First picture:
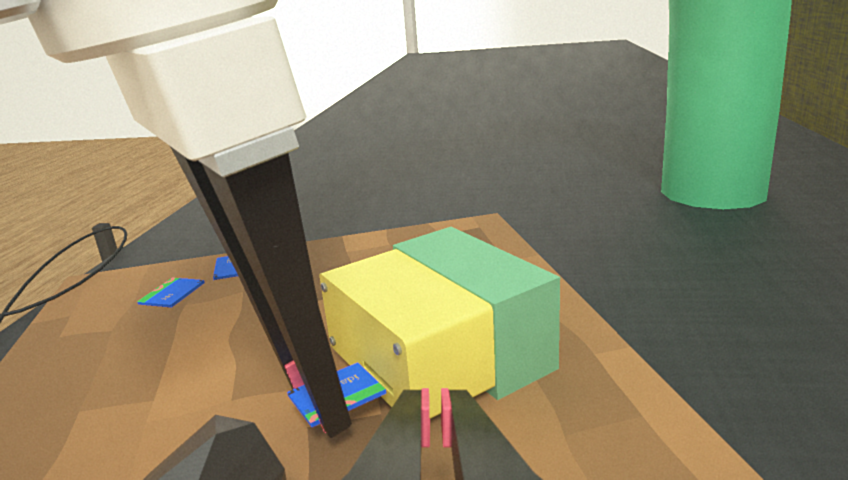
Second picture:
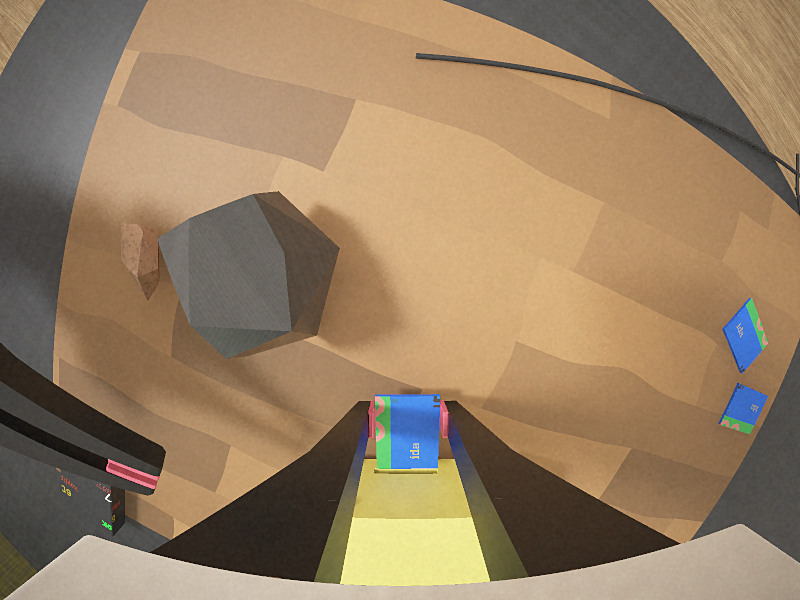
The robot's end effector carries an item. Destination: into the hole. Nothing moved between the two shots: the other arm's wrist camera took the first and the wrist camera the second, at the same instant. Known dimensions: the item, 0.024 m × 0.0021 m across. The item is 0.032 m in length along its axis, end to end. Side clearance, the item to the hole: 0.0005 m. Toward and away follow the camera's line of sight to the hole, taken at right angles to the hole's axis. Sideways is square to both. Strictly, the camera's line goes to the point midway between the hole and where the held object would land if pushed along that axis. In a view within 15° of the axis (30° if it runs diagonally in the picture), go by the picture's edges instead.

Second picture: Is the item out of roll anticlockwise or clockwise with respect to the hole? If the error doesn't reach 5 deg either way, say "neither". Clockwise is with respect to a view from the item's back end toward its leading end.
neither

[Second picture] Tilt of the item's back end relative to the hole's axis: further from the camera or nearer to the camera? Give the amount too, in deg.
0 deg

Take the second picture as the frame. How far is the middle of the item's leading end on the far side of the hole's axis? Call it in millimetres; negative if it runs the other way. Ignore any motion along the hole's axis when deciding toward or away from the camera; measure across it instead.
-0.7

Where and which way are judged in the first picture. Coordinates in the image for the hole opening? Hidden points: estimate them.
(377, 377)

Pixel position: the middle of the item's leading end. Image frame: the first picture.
(371, 377)

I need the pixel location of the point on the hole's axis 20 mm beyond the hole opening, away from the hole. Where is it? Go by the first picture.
(333, 396)

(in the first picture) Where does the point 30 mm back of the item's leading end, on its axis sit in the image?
(303, 406)

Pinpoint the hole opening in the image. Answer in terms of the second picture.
(406, 471)

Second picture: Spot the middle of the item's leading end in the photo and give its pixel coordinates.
(407, 467)

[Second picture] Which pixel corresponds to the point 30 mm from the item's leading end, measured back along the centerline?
(407, 400)

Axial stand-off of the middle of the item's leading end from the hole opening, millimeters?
2.3 mm

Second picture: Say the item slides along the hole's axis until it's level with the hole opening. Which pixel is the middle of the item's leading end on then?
(407, 472)

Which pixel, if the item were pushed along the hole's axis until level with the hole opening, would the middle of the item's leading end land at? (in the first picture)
(376, 375)
